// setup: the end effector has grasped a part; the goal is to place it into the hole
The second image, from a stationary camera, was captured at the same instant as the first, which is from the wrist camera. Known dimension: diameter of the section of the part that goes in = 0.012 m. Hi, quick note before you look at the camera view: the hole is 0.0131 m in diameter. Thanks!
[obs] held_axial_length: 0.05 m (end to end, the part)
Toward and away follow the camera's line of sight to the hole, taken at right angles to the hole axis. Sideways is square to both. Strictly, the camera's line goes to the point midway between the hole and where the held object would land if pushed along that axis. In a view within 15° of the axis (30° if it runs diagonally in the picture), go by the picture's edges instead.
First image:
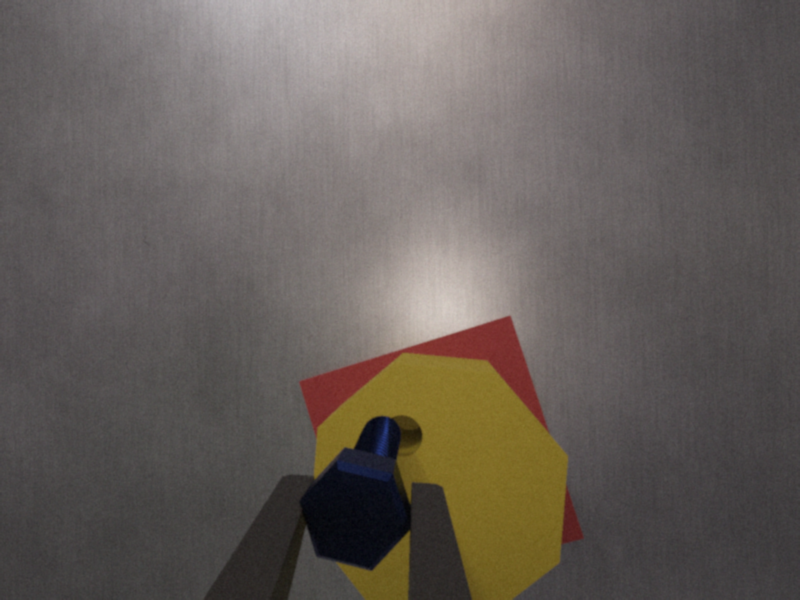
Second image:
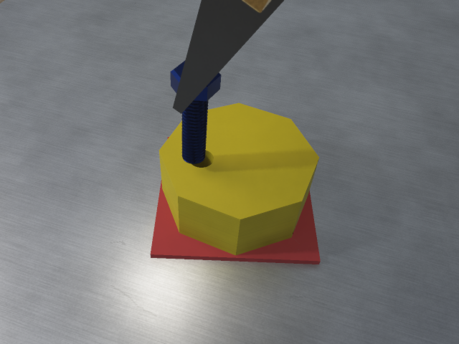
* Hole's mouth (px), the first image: x=402, y=435
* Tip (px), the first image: x=382, y=434
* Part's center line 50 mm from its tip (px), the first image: x=353, y=517
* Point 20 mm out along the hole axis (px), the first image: x=394, y=458
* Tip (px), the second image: x=193, y=156
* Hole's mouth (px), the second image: x=201, y=158
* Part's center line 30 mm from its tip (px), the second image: x=194, y=109
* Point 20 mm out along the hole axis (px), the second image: x=201, y=130
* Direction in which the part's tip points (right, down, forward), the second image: [-0.06, 0.70, 0.71]
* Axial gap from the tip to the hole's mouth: 6.0 mm
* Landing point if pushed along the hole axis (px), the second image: x=193, y=164
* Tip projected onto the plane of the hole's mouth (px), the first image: x=384, y=428
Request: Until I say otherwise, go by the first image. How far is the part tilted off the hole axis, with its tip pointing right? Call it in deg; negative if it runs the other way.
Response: -2
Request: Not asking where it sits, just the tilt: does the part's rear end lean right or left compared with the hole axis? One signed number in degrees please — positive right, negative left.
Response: 2
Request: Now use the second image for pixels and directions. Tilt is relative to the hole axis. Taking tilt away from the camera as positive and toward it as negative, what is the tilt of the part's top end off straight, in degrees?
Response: +2°
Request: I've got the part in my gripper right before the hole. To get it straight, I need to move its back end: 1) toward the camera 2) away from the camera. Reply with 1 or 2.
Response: 1
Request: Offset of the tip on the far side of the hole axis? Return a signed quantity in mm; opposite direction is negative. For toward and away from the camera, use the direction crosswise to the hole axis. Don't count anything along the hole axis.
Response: -4.4
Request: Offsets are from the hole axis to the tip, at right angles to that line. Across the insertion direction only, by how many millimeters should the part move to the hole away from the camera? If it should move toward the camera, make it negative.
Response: +4.4 mm
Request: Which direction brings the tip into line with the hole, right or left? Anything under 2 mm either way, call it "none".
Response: Right
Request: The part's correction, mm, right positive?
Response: 3.9 mm
